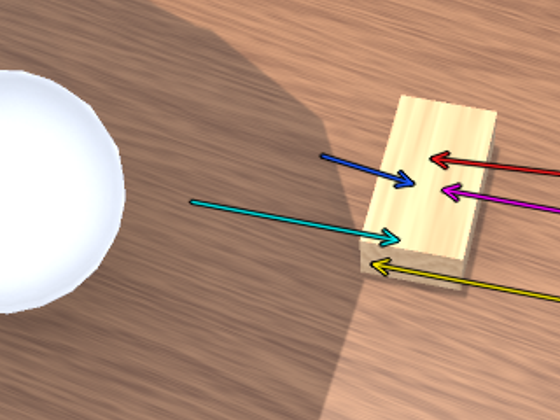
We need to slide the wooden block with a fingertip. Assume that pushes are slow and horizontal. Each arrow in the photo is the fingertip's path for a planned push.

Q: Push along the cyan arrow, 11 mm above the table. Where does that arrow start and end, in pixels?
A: From (191, 201) to (396, 240)

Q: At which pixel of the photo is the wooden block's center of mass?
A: (430, 190)

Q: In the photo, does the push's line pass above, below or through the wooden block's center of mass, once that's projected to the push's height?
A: Below it

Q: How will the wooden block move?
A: It slides, and turns counterclockwise by about 25° (seen from above).
